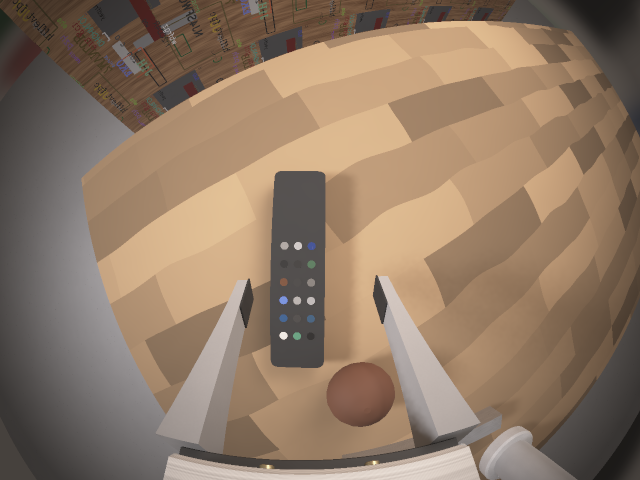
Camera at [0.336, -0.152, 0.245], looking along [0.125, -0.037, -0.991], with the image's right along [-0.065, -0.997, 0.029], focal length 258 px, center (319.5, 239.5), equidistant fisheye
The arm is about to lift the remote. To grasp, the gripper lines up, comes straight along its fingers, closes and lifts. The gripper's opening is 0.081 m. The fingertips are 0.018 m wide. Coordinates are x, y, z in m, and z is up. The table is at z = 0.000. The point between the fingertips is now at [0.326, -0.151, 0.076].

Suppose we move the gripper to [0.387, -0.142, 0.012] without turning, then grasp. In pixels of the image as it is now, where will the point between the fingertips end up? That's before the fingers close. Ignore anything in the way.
[298, 217]

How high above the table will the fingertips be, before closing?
0.012 m

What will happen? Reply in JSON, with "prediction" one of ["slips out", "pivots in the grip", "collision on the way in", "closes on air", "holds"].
{"prediction": "holds"}

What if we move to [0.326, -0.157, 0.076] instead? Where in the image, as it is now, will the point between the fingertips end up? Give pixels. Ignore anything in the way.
[321, 287]

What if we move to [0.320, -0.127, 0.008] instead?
[287, 291]

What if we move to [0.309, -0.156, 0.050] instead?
[320, 307]

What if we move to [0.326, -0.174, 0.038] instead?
[341, 283]

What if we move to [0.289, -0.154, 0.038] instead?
[318, 330]

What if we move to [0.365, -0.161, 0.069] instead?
[323, 229]

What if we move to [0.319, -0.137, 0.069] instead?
[292, 299]
